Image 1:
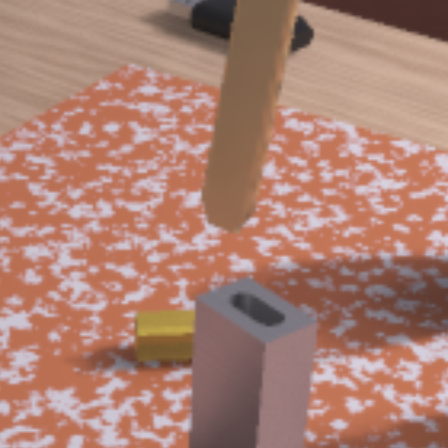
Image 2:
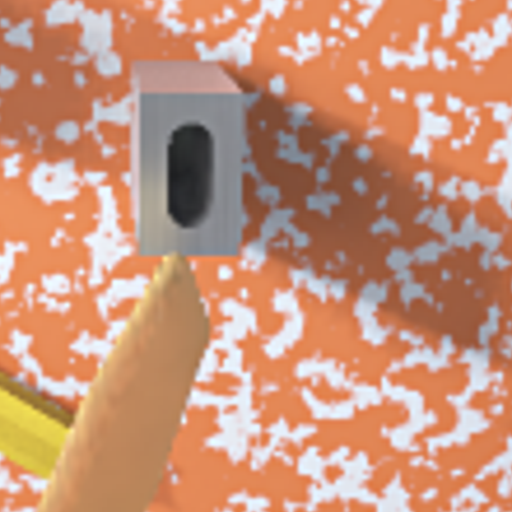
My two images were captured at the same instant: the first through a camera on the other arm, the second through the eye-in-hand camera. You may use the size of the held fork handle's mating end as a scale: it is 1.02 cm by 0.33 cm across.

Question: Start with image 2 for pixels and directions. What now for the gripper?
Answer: Swing the held fork handle's tail end 9.9° right, pivoting on its leading end. Turn it 19.9° clockwise, as seen from its tail end. Shift the held fork handle 10.5 mm up in the image. Then push it straight in.
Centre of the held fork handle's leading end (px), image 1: x=223, y=227
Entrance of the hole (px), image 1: x=256, y=309
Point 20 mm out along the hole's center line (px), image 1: x=264, y=198
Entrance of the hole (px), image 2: x=190, y=175
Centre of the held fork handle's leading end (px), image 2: x=190, y=290
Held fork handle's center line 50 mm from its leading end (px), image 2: x=112, y=462
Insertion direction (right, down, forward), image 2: [0.01, -0.19, 0.98]
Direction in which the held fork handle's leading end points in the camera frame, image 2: [0.18, -0.17, 0.97]
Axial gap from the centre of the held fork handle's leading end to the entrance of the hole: 10.5 mm
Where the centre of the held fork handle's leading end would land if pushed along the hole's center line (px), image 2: x=184, y=266
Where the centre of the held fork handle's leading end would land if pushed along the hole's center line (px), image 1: x=219, y=282
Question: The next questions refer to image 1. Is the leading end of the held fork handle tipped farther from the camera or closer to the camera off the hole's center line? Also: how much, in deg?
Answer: Closer, 6.3°
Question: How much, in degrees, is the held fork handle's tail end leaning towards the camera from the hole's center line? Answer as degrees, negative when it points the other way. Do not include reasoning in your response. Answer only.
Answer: -6.3
